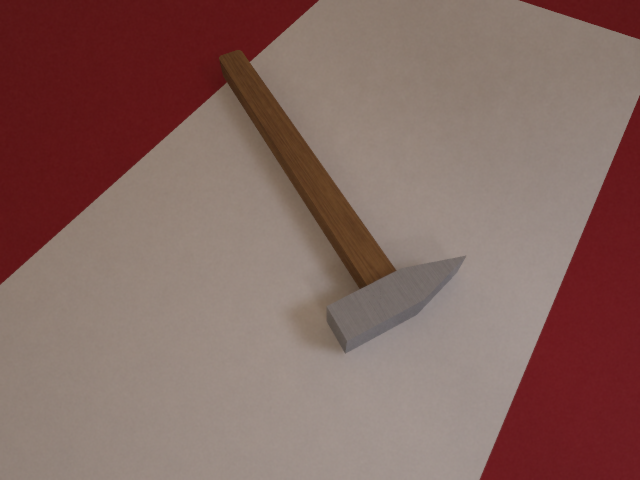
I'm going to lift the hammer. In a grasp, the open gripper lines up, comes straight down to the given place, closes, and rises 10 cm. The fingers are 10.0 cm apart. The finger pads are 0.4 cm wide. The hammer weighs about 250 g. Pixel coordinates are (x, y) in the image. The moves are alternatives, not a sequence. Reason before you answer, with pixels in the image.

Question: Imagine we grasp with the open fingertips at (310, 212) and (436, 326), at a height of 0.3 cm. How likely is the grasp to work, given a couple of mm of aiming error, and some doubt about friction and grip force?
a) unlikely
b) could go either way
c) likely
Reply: Way in: a finger hits the hammer at (311, 199).
Answer: a

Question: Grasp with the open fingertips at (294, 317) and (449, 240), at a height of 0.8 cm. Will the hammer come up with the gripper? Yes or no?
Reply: Way in: clear.
The fingers overlap it by 0.7 cm from their tips.
Width at the pads: 1.8 cm
Once gripped, the pads press on it head-on.
Weight: about 250 g
Center of mass: (371, 276), 0.2 cm horizontally from the middle of where it's gripped
The pads can hold that.
Answer: Yes

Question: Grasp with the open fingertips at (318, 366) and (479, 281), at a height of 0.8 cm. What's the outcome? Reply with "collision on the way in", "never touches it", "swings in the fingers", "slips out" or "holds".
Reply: Way in: clear.
The fingers overlap it by 1.3 cm from their tips.
They meet a corner or a slope.
That's too steep for friction to hold.
Answer: slips out

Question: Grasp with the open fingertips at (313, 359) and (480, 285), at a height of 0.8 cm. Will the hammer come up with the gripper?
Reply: Way in: clear.
The fingers overlap it by 1.2 cm from their tips.
They meet a corner or a slope.
That's too steep for friction to hold.
Answer: No

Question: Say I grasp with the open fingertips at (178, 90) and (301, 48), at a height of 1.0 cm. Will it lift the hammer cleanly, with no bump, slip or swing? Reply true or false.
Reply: Way in: clear.
The fingers overlap it by 0.6 cm from their tips.
Width at the pads: 1.8 cm
Once gripped, the pads press on it head-on.
Weight: about 250 g
Center of mass: (371, 276), 19.5 cm horizontally from the middle of where it's gripped
That's more twist than the pads can resist.
Answer: false

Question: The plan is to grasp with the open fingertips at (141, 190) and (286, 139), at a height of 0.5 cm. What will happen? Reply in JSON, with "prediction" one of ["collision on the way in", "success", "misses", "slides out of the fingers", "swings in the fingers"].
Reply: Way in: a finger hits the hammer at (284, 126).
Answer: {"prediction": "collision on the way in"}

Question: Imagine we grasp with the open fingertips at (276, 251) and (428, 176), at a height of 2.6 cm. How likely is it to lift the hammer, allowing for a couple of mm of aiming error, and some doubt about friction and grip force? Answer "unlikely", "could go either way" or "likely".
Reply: Way in: clear.
Between the pads: nothing. They close 1.0 cm short of it.
Answer: unlikely

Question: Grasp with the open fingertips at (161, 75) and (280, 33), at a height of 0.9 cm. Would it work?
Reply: Way in: clear.
Between the pads: nothing. They close 0.7 cm to the side of it.
Answer: No
